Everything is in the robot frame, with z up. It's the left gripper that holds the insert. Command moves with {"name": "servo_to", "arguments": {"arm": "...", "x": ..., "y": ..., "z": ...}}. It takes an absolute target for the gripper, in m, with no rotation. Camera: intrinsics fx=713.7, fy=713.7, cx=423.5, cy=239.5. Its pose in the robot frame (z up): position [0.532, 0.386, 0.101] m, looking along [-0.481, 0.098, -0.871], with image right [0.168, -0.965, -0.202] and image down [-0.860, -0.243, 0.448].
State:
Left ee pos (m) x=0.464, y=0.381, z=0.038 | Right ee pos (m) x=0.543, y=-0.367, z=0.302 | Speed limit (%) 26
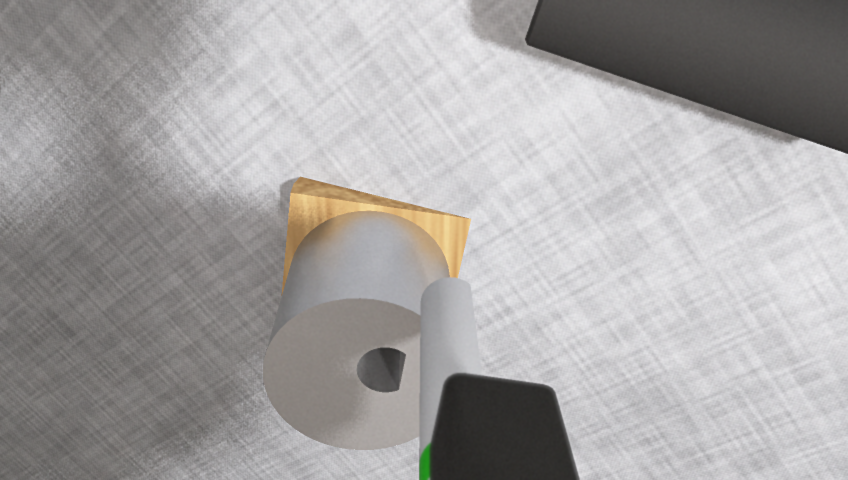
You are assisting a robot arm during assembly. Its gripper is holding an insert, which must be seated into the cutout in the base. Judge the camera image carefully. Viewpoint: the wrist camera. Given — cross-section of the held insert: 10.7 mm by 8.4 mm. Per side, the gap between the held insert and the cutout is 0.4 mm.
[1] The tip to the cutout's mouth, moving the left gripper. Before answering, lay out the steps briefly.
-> Now at x=0.464, y=0.381, z=0.038
Move by x=-0.020, y=0.009, z=0.000
x: 0.464 - 0.020 = 0.444
y: 0.381 + 0.009 = 0.390
z: 0.038 + 0.000 = 0.038
Answer: {"name": "servo_to", "arguments": {"arm": "left", "x": 0.444, "y": 0.390, "z": 0.038}}
